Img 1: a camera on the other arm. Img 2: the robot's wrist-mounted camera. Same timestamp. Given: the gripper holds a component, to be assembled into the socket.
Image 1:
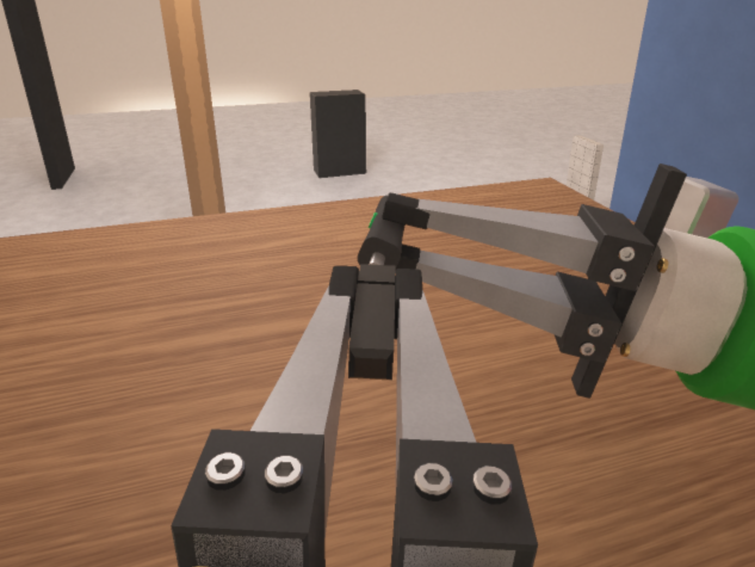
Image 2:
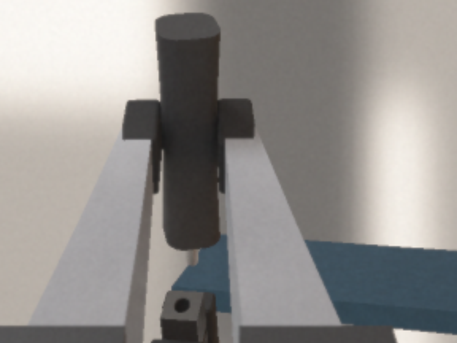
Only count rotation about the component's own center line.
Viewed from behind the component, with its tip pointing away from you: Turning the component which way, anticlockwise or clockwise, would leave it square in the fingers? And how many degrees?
clockwise, 11 degrees
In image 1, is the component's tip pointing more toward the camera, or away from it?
toward
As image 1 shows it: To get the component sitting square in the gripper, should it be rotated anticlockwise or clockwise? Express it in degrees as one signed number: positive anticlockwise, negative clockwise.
11
